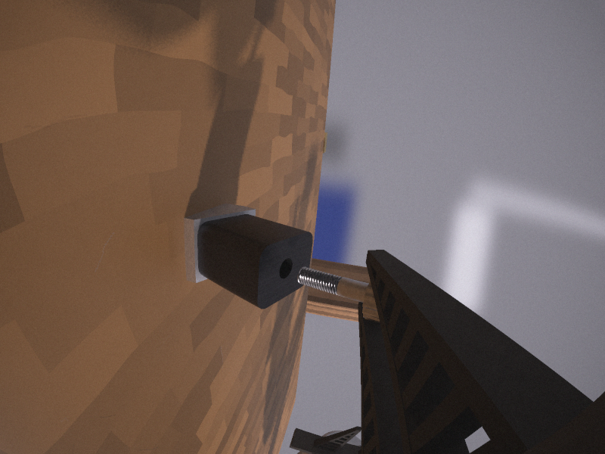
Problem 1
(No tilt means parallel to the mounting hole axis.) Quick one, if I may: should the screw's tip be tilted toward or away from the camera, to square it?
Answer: Toward
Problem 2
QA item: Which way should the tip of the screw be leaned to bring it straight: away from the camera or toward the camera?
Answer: The tip should be leaned 4.2° toward the camera.
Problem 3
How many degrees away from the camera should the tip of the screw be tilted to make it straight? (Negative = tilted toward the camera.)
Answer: -4.2°
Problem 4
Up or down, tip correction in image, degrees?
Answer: Up 3.9°
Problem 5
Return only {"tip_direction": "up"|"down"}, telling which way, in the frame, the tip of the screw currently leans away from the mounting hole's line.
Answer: {"tip_direction": "down"}
